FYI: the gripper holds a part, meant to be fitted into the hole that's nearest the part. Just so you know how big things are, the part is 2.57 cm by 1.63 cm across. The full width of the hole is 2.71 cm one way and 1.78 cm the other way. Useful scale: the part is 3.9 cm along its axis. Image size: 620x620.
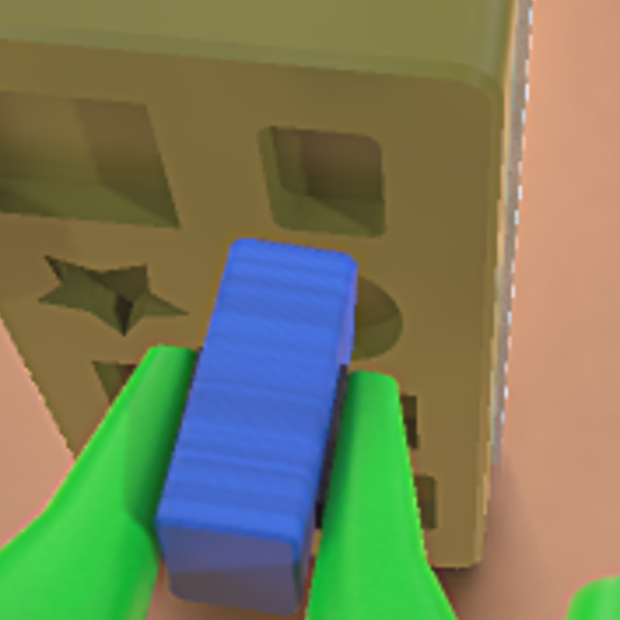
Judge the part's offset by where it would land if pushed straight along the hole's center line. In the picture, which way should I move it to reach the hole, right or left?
right
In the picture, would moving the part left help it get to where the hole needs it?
No
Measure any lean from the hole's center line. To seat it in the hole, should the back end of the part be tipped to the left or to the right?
right
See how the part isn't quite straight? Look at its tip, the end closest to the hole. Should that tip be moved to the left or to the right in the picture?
Left
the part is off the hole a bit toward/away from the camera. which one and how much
toward, 7.5 mm
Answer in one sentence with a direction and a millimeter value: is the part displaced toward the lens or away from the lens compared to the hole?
It is displaced 7.5 mm toward the lens.
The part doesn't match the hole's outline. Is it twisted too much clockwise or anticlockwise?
clockwise
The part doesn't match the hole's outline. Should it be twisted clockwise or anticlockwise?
anticlockwise
